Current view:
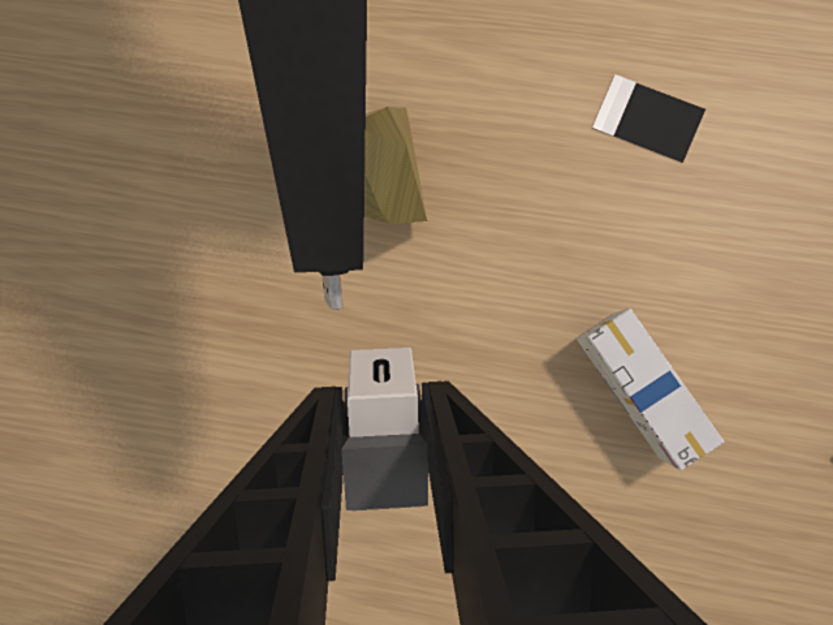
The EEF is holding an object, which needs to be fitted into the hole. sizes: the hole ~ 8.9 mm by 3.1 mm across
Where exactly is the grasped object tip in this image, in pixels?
[333, 304]
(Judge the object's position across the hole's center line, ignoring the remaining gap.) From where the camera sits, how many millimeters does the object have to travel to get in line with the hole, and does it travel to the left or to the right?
8.0 mm, to the right
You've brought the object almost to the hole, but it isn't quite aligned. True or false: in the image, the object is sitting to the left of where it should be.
True
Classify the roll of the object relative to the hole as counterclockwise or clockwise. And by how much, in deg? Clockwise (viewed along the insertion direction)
counterclockwise, 13.8°
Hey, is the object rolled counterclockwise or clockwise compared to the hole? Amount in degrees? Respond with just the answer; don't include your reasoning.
counterclockwise, 13.8°
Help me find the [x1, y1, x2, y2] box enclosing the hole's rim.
[372, 358, 390, 382]
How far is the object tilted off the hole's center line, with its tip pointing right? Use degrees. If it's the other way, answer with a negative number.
+2.0
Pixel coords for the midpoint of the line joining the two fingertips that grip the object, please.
[331, 247]
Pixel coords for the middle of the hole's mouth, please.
[381, 370]
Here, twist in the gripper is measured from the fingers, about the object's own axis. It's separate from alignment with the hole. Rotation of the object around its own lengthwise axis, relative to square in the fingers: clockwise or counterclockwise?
counterclockwise
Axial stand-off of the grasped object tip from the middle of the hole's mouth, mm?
9.2 mm
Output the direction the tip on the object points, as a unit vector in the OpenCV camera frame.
[0.06, 0.95, 0.29]
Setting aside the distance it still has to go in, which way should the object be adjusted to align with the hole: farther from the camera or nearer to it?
Nearer
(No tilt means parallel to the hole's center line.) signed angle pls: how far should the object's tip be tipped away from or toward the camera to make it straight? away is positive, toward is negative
+8.0°
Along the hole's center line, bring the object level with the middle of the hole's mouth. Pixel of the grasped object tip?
[337, 348]
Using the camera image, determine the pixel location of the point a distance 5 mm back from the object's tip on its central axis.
[331, 278]
